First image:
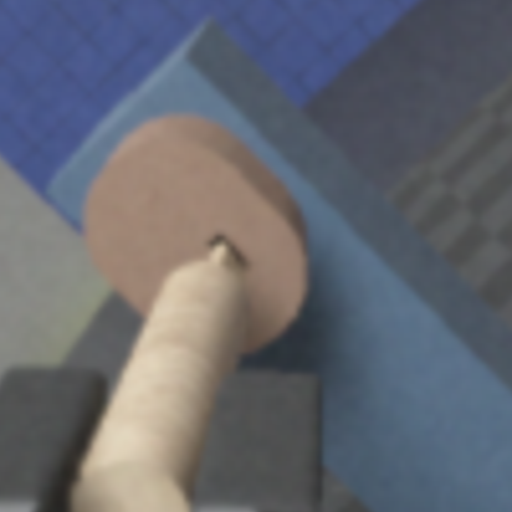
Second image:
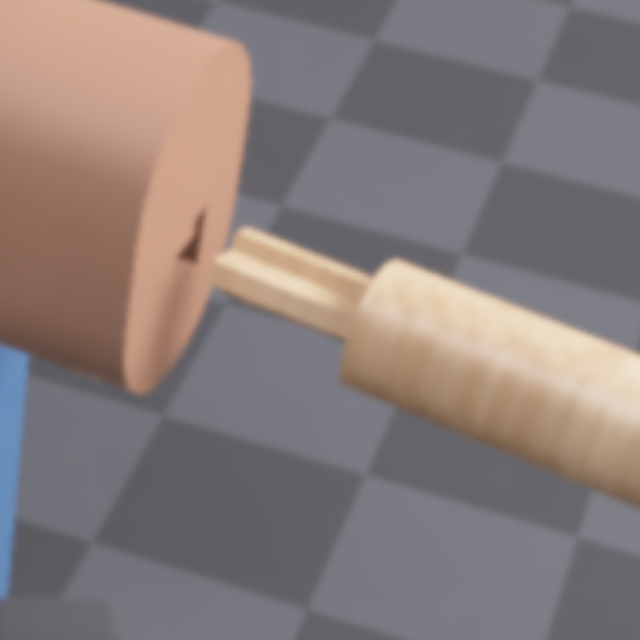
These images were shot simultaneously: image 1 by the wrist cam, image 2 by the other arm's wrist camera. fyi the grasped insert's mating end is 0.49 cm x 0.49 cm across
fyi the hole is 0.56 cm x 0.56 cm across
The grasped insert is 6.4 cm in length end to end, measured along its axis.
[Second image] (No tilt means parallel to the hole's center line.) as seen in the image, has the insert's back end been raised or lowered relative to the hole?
it's been lowered.
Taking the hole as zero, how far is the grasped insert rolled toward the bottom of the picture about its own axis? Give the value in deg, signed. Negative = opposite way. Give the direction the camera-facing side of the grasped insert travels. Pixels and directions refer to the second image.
-17.1
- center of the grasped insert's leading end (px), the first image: (218, 269)
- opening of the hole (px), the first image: (219, 263)
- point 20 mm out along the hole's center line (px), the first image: (207, 310)
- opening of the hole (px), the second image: (188, 252)
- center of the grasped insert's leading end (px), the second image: (222, 263)
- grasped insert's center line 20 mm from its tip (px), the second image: (465, 362)
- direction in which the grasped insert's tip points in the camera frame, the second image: [-0.85, -0.40, 0.35]
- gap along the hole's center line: 3 mm
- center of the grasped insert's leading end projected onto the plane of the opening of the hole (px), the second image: (188, 252)
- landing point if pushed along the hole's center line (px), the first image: (219, 263)
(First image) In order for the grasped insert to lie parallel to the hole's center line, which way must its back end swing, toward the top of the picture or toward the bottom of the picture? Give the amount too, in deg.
3.7 degrees up
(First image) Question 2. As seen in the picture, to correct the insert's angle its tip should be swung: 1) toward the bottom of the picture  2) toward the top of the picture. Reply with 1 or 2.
1
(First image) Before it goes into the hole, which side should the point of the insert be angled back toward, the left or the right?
It should be angled back toward the left.
